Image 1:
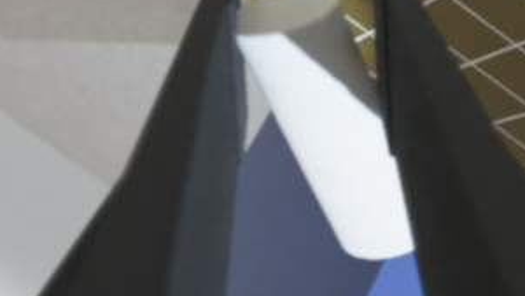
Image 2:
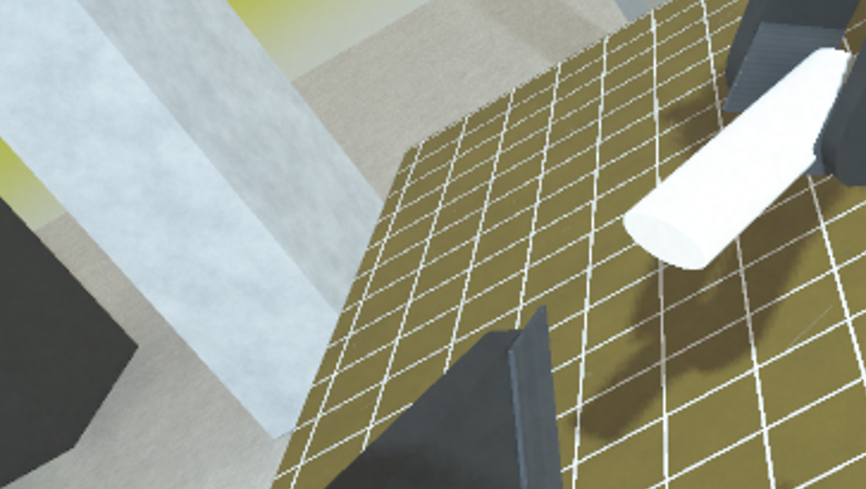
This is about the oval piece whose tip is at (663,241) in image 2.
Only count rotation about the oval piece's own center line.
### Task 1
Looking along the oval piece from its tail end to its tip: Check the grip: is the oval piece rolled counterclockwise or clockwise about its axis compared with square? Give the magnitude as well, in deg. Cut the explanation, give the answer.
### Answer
clockwise, 3.9°

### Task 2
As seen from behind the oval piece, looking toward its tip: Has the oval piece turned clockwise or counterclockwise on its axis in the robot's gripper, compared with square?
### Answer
clockwise

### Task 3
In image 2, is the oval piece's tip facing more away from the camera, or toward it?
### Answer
toward
